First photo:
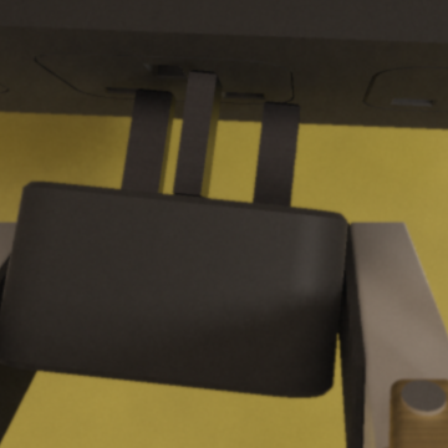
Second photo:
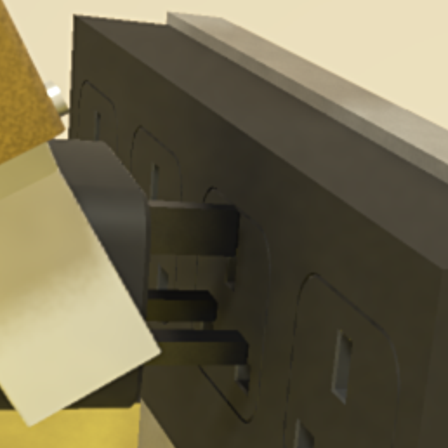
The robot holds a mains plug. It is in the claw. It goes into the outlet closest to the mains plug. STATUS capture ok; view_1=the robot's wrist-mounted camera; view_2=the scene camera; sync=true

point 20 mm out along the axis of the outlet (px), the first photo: (165, 200)
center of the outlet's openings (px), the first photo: (175, 82)

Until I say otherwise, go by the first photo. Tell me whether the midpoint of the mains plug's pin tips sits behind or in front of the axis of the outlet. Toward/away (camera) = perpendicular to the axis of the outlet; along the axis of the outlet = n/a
in front

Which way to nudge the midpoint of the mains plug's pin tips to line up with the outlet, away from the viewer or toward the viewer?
away
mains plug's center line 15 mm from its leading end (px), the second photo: (142, 270)
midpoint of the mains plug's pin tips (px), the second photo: (233, 273)

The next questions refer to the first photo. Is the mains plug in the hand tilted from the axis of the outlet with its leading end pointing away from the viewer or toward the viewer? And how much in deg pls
toward, 1°

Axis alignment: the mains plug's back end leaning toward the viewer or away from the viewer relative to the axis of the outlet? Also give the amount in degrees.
away, 1°
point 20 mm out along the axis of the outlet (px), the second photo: (112, 301)
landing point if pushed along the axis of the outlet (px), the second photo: (245, 273)
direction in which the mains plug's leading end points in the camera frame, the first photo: [0.10, -0.97, 0.22]
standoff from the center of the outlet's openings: 2 mm

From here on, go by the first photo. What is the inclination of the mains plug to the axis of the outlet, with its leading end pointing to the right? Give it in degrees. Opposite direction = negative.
3

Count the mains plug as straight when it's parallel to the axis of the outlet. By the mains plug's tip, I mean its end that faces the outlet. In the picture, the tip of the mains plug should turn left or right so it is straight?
left
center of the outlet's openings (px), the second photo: (228, 302)
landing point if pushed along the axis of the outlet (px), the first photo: (213, 73)
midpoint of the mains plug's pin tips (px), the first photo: (213, 86)

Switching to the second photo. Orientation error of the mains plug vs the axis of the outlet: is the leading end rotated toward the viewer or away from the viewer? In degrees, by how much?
toward, 3°

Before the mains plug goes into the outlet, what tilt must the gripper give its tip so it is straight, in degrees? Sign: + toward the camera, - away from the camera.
-3°
